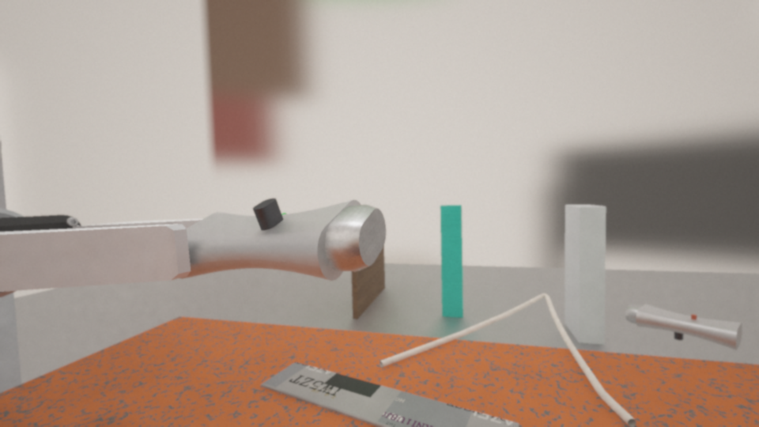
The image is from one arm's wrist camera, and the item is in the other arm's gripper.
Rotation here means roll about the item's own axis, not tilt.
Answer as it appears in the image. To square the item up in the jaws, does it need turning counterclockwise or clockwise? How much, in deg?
22 degrees clockwise
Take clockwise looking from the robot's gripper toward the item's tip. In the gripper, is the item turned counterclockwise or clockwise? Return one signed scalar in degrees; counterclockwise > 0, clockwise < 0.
-22
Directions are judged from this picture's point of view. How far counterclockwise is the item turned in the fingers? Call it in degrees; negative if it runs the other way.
22
